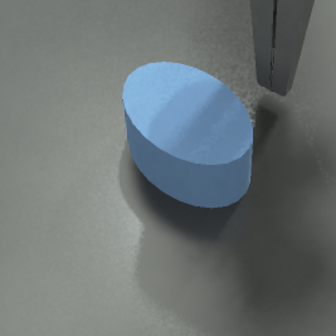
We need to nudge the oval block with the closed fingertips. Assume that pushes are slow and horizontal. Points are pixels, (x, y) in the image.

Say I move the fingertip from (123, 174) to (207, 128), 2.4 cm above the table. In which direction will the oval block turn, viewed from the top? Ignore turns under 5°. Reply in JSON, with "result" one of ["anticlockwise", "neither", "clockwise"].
{"result": "anticlockwise"}
